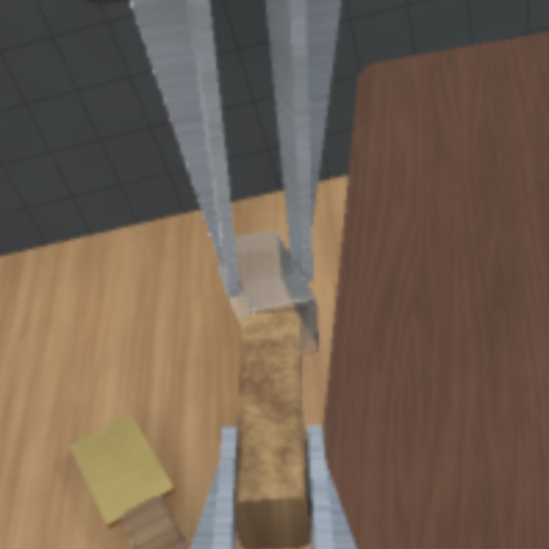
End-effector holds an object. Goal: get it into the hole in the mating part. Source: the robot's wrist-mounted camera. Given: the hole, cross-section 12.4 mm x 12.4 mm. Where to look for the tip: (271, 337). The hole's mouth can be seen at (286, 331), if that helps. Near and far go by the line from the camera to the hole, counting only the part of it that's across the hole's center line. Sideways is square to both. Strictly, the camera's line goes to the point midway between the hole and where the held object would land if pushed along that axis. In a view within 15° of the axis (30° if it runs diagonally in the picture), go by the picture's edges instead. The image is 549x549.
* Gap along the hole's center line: 13 mm
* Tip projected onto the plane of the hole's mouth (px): (256, 306)
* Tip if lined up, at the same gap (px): (302, 363)
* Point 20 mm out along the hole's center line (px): (311, 381)
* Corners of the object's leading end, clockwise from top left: (239, 315), (297, 310), (301, 359), (245, 363)
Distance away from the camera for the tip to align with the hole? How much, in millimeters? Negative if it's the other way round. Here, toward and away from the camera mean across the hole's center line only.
10
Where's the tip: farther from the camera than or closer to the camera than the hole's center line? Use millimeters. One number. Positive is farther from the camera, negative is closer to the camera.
-10
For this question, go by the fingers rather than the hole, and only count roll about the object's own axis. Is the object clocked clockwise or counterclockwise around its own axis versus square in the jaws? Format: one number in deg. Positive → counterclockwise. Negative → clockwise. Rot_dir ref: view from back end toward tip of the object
5
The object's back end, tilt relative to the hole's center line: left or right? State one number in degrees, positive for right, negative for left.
-14
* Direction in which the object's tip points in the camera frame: [-0.04, -0.68, 0.73]
